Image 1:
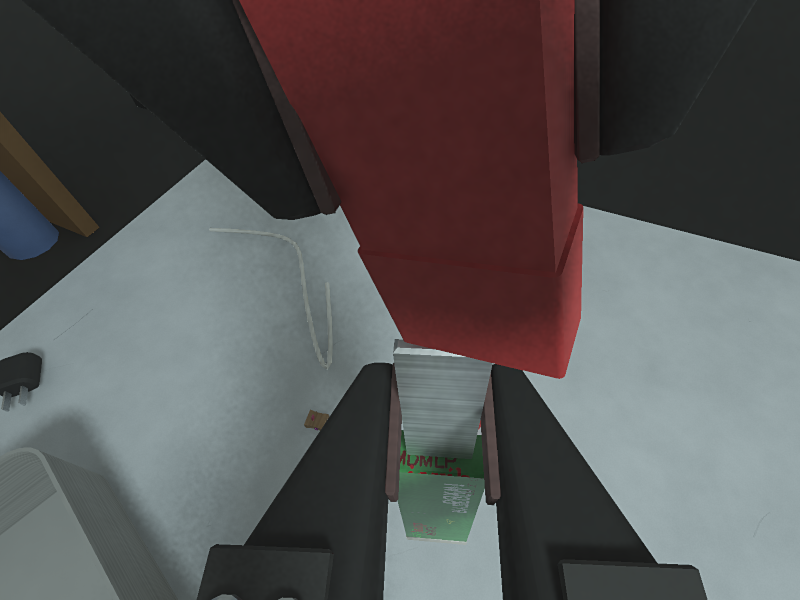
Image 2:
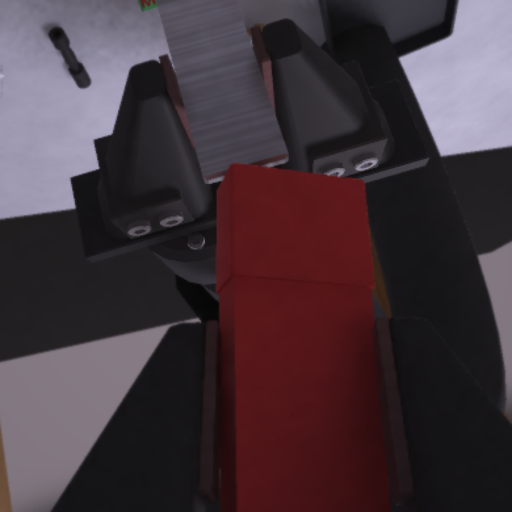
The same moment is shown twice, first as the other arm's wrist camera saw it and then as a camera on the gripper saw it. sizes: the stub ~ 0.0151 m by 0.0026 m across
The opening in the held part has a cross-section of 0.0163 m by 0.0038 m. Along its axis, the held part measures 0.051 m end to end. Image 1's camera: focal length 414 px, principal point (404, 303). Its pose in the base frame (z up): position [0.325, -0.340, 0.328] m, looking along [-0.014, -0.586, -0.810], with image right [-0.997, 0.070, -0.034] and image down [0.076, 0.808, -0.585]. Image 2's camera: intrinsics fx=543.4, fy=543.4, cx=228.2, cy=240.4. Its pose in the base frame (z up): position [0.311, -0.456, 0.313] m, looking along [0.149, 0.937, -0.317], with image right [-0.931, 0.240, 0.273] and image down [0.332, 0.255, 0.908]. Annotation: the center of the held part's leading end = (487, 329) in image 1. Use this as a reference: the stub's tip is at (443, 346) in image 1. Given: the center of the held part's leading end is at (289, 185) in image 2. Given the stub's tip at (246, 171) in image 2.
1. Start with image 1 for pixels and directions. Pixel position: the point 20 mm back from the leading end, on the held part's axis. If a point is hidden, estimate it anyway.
(459, 218)
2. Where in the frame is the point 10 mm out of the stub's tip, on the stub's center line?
(444, 304)
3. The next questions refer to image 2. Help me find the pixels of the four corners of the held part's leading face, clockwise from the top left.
(231, 161), (365, 179), (338, 205), (215, 190)
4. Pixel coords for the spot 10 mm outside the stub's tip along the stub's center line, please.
(262, 222)
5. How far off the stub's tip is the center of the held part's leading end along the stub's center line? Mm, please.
4.7 mm
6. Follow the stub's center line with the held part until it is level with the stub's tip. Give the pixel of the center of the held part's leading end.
(281, 161)
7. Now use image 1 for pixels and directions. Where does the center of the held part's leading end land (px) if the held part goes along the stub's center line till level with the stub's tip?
(484, 347)
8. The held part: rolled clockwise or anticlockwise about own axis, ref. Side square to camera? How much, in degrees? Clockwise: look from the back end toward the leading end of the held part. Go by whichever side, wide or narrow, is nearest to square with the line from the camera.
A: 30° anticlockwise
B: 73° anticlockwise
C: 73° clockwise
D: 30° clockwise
D
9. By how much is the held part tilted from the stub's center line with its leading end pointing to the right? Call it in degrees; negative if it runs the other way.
14
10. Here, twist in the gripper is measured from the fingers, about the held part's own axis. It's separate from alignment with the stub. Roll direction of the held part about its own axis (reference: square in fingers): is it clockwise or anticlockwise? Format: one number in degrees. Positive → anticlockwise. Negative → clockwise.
-21
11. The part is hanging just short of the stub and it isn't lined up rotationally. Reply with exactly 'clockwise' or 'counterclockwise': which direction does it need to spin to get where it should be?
counterclockwise
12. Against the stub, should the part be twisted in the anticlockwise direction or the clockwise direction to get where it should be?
anticlockwise
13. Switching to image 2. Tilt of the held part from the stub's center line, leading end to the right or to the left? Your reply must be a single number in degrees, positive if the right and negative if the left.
14
